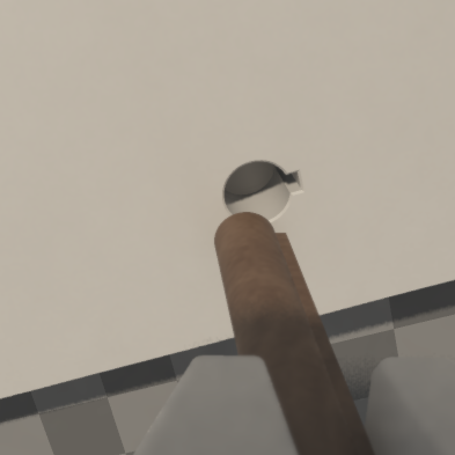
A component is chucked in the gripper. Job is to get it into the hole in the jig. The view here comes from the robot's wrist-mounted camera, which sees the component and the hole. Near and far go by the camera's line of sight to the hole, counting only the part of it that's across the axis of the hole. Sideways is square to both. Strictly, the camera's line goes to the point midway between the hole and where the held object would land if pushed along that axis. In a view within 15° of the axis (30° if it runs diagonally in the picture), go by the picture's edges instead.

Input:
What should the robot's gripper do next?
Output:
Tilt the component's tail end 2° right, pivoting on its leading end. Roll it 16° counterclockwise, as seen from its tail end. Shift the component 0.0037 m right and 0.0049 m towards the camera. Then guide it straight in.
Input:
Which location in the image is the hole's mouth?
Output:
(257, 193)
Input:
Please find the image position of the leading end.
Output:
(244, 239)
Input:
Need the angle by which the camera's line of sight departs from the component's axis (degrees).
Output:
26°
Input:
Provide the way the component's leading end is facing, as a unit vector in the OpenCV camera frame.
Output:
[0.04, -0.40, 0.92]
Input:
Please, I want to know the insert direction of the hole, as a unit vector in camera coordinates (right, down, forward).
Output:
[0.00, -0.39, 0.92]
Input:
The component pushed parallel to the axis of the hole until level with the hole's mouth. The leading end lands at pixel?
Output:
(244, 238)
